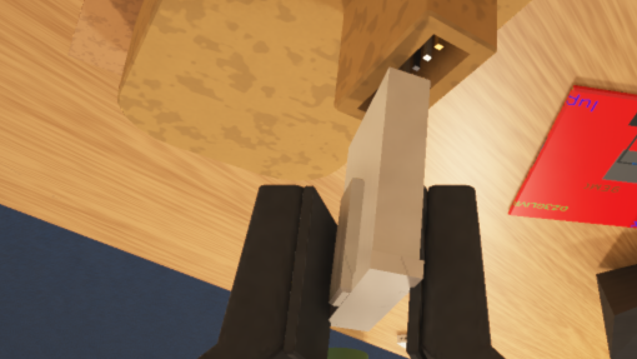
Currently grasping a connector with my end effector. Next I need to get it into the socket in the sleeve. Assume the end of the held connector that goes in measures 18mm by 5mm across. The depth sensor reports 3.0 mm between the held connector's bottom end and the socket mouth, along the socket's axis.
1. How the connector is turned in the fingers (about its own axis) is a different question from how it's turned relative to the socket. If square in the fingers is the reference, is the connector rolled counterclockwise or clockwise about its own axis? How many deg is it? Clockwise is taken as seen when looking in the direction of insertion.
28° clockwise

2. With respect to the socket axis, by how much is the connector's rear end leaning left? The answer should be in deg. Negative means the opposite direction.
+1

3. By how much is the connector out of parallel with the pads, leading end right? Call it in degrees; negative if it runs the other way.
0

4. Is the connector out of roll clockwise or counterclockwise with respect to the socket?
Counterclockwise

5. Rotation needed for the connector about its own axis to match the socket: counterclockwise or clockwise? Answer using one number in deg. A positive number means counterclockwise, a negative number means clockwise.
-13

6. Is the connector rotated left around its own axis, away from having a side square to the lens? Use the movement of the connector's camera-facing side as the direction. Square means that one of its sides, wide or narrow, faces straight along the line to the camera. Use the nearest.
No

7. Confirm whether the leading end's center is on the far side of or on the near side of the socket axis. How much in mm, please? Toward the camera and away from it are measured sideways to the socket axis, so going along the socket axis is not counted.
2.9 mm to the far side

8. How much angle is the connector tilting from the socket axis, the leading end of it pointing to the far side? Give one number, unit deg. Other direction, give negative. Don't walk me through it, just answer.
+2

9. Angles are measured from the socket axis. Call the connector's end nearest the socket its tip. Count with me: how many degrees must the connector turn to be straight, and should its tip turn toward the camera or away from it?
2 degrees, toward the camera.

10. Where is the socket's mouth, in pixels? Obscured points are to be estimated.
(410, 83)

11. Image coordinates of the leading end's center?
(386, 114)

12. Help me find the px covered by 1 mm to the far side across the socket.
5.0

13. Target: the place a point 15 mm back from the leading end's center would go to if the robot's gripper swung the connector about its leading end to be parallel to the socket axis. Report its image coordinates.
(379, 220)

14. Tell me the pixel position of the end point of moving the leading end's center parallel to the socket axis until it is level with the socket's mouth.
(388, 94)
